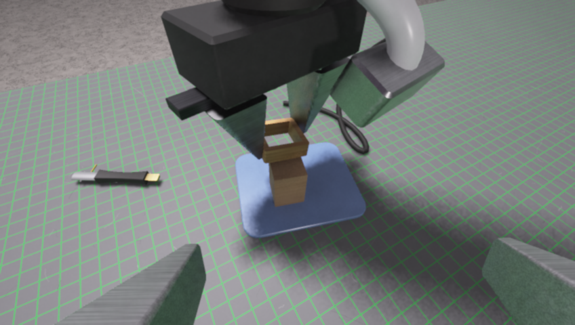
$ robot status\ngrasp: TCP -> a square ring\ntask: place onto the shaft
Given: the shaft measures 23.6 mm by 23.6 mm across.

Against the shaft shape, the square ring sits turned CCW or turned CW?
CCW
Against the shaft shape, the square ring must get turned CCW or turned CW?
CW
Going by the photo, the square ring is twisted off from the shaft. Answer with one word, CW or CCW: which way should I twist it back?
CW
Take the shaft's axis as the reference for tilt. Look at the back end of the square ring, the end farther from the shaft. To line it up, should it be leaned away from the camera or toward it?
Toward it
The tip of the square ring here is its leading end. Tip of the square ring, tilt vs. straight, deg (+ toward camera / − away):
5°
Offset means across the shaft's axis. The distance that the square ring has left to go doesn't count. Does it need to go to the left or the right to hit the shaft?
right
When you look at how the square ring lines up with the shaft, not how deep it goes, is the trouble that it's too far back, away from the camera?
Yes
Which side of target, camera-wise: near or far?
Far.
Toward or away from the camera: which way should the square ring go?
Toward the camera
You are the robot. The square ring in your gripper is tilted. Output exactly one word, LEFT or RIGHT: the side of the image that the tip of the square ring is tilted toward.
LEFT
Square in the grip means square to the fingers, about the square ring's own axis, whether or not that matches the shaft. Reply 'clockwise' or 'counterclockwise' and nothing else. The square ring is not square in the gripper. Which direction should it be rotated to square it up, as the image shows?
counterclockwise
